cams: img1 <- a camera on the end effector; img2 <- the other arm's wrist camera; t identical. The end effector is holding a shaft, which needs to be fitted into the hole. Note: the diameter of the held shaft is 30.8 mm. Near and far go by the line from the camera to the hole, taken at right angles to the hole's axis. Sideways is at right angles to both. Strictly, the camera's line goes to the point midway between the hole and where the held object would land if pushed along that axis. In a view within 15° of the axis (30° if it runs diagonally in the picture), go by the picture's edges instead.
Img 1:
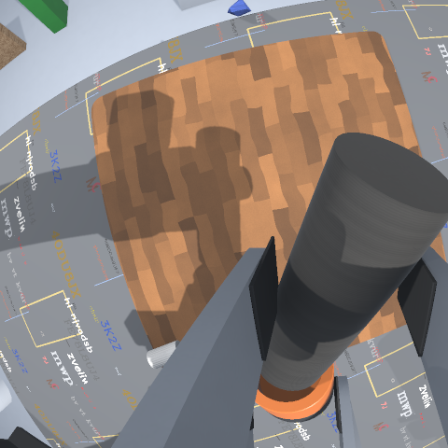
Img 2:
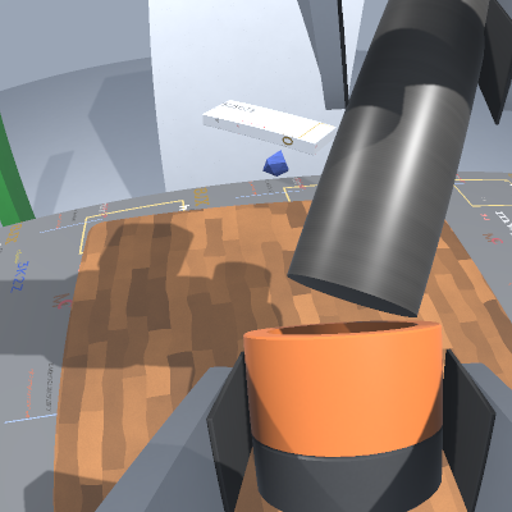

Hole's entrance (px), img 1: (286, 367)
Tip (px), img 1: (289, 358)
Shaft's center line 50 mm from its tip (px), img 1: (327, 295)
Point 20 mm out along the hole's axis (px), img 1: (279, 352)
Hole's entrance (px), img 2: (342, 327)
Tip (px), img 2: (351, 296)
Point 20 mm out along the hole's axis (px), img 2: (337, 237)
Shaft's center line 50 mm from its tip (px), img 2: (409, 111)
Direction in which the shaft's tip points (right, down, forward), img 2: [-0.30, 0.95, -0.02]
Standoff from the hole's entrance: 7 mm
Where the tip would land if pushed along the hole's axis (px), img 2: (353, 326)
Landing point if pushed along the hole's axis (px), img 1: (291, 363)
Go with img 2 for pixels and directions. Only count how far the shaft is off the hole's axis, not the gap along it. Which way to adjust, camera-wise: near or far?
Near.
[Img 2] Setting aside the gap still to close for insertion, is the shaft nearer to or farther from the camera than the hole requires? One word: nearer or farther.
farther
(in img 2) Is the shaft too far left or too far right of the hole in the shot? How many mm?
Right, 2 mm
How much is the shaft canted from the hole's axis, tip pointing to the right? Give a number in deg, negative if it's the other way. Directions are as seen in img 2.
-21
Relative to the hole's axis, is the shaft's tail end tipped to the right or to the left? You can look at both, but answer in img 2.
Right
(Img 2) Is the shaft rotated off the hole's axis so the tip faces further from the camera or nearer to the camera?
Nearer
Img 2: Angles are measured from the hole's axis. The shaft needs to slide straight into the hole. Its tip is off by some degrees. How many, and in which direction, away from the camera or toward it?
5 degrees, toward the camera.
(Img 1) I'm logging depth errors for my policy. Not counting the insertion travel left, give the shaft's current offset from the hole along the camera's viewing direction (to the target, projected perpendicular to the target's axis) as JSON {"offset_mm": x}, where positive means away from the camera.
{"offset_mm": 1}
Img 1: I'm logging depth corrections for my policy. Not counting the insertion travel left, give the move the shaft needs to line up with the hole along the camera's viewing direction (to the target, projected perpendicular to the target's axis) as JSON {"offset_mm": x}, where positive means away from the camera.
{"offset_mm": -1}
